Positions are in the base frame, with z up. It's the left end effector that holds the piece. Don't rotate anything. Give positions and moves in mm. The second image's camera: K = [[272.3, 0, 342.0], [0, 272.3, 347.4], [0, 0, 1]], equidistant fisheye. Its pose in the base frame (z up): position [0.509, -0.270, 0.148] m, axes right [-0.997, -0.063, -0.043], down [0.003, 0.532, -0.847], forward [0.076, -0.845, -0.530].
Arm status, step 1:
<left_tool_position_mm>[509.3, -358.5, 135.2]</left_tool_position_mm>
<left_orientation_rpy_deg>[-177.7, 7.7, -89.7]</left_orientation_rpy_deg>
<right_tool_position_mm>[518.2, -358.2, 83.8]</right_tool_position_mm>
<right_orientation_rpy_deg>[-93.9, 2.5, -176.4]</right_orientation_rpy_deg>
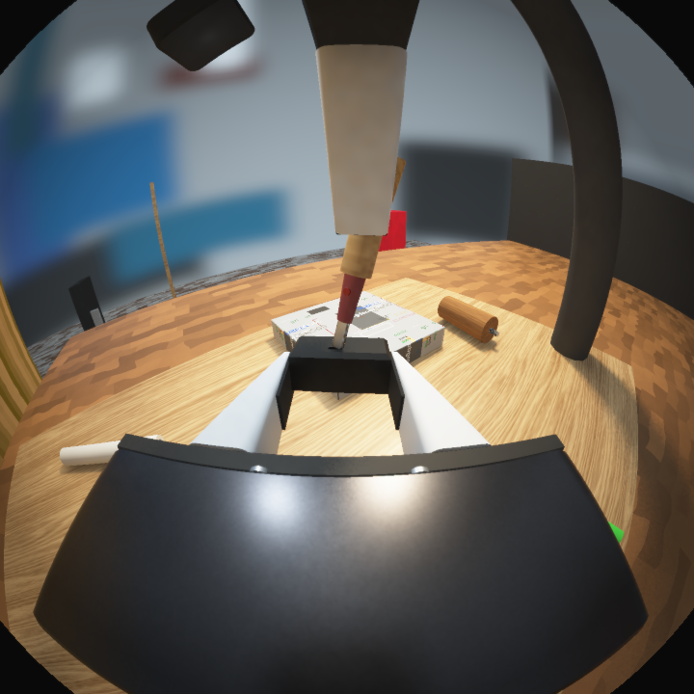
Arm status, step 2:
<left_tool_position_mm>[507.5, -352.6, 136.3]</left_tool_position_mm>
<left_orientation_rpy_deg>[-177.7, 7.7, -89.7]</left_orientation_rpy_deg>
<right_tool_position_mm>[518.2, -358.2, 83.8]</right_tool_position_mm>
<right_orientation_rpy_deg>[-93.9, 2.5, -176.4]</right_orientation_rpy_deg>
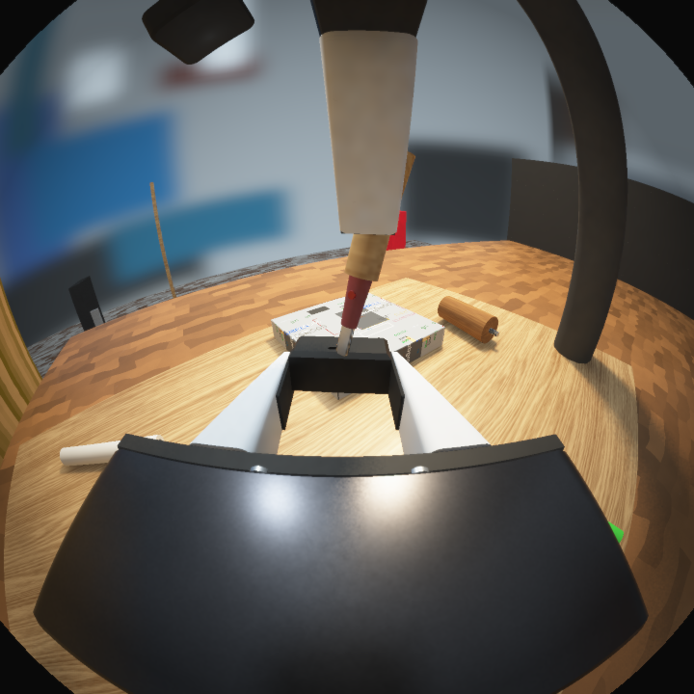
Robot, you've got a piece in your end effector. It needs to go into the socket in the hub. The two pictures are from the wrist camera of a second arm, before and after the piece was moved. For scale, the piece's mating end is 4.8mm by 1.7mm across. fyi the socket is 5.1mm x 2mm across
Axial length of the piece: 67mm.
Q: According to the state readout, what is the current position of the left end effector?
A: [507.5, -352.6, 136.3]
